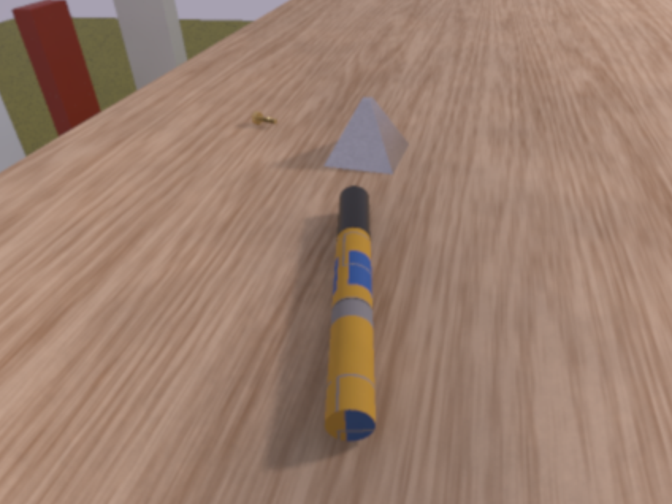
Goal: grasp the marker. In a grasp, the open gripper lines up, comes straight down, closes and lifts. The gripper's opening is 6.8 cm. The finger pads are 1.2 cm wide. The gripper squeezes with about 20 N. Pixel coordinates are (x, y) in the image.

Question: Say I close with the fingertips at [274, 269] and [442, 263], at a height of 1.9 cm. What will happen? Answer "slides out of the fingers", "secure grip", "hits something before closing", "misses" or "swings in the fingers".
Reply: misses
